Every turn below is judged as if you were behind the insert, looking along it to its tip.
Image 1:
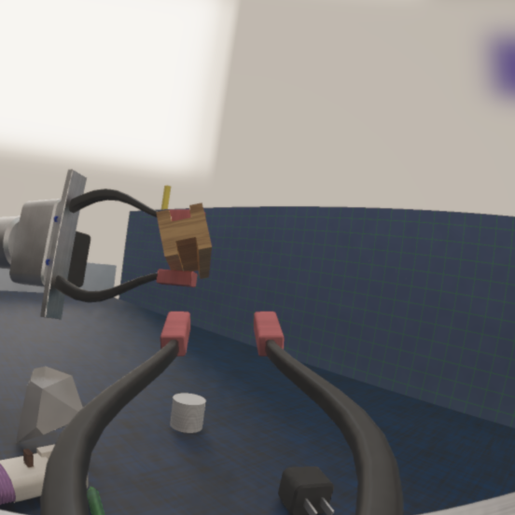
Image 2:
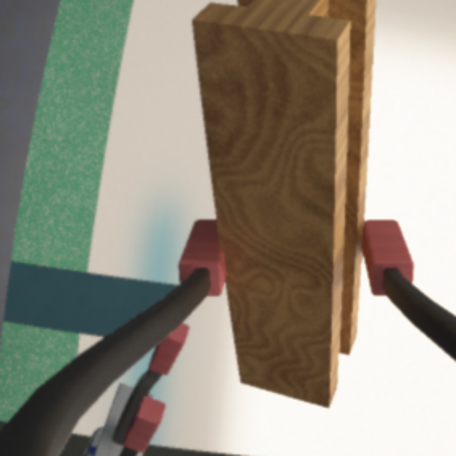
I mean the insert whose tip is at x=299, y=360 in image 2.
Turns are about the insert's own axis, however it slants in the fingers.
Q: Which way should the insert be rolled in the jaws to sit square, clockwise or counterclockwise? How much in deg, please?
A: Counterclockwise, 20°
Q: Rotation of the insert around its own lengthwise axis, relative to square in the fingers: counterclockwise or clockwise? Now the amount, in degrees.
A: Clockwise, 20°
